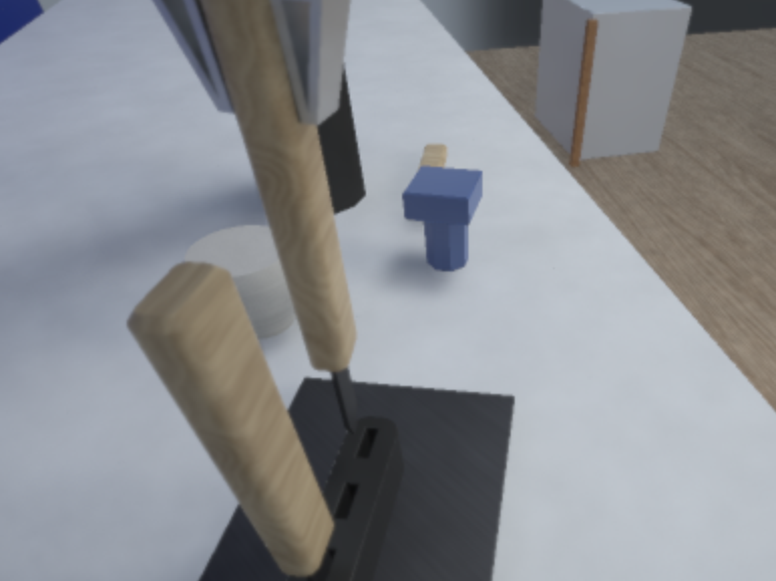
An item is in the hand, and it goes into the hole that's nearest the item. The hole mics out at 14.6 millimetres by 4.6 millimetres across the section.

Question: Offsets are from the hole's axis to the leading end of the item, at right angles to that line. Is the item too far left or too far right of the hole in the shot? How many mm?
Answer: Left, 3 mm

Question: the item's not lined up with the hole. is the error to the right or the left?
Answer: to the left

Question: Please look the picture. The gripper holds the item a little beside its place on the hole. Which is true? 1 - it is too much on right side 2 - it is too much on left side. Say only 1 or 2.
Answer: 2

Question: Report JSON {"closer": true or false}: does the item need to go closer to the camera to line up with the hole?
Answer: {"closer": false}

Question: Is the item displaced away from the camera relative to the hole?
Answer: No

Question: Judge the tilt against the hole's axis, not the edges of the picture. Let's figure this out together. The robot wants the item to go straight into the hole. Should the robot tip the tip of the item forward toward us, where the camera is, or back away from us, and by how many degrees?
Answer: Forward toward us, 1.8 degrees.

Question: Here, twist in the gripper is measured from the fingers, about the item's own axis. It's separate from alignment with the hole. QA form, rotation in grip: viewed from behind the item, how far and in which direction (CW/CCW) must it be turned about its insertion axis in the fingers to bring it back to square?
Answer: 13.7° CW

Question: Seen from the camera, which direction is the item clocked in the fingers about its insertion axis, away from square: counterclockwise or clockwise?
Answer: counterclockwise
